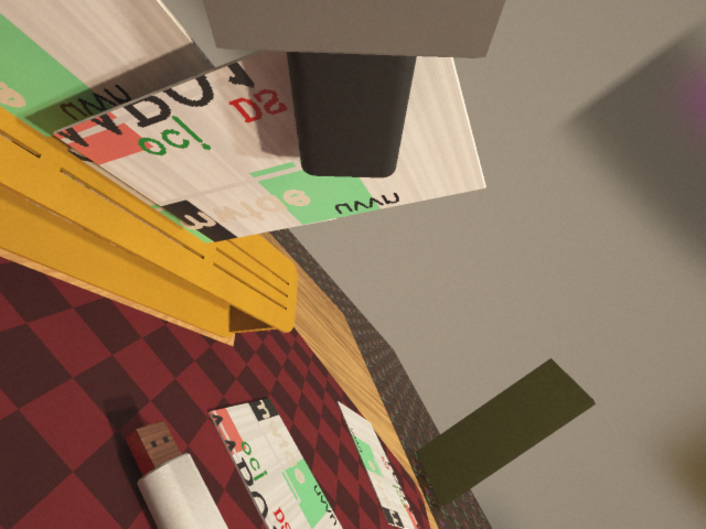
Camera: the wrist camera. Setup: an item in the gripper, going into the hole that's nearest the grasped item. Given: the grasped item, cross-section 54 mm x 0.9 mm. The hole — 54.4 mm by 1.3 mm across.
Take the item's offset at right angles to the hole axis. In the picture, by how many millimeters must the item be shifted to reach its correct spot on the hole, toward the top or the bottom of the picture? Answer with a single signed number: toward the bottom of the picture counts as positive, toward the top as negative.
+6.3 mm
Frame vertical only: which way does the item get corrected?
Toward the bottom
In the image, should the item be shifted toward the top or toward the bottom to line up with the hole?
Toward the bottom
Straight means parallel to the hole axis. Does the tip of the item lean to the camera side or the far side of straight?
It leans to the far side, by 2°.
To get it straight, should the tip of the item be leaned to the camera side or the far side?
Lean it 2° to the camera side.
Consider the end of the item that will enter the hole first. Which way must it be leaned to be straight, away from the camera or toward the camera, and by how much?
Toward the camera, 2°
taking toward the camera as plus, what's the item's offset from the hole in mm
+7.4 mm
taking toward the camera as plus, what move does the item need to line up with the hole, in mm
-7.4 mm
